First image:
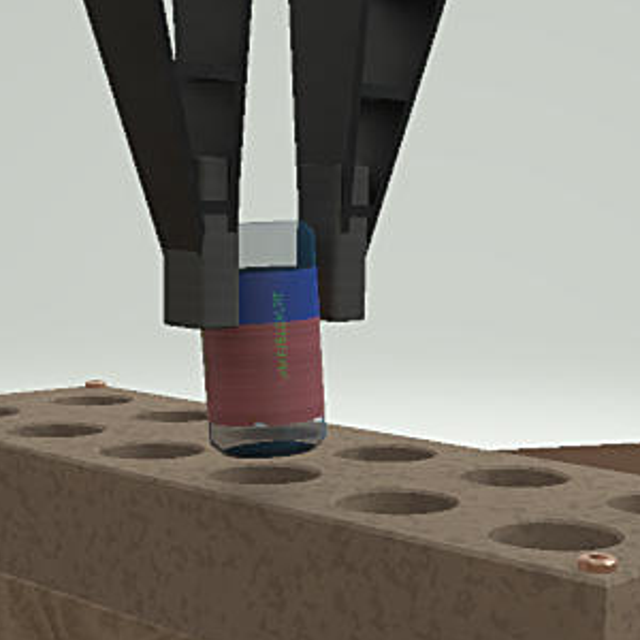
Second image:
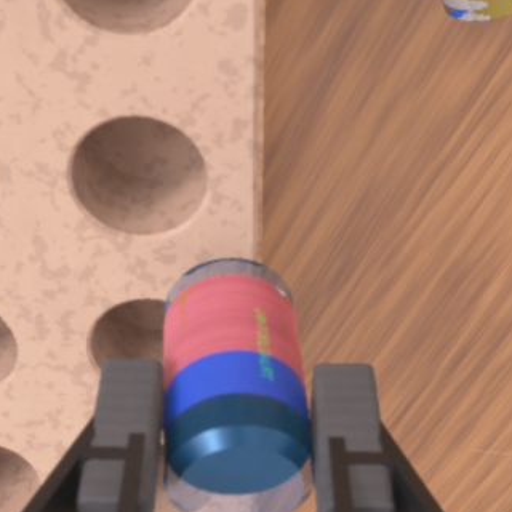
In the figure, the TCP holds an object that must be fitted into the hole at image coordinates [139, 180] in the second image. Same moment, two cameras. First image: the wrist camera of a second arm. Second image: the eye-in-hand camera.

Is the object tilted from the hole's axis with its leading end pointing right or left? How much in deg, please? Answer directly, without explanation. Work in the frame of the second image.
Left, 3.6°
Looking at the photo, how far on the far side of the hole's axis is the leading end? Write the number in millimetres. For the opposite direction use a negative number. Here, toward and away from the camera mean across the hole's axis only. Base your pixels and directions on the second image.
+16.5
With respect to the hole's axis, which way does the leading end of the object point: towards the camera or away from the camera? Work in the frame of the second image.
Towards
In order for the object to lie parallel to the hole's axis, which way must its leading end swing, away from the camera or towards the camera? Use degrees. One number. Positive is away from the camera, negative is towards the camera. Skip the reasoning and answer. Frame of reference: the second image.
+2.1
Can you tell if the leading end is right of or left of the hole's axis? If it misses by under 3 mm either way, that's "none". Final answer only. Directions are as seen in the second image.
Right
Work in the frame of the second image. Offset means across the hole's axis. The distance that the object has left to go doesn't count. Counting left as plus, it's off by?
-16.8 mm
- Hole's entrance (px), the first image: [395, 500]
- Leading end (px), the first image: [269, 449]
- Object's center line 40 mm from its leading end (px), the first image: [253, 230]
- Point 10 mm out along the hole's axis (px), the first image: [396, 447]
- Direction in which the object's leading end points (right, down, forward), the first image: [0.05, 0.98, 0.22]
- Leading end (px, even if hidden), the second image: [228, 301]
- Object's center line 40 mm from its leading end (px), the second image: [240, 483]
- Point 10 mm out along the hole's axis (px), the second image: [133, 212]
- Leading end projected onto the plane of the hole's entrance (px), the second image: [229, 271]
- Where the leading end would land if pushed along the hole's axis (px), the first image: [269, 496]
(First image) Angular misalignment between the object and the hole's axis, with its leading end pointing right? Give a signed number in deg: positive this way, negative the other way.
+4.2
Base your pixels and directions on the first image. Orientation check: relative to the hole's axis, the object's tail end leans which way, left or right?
Left
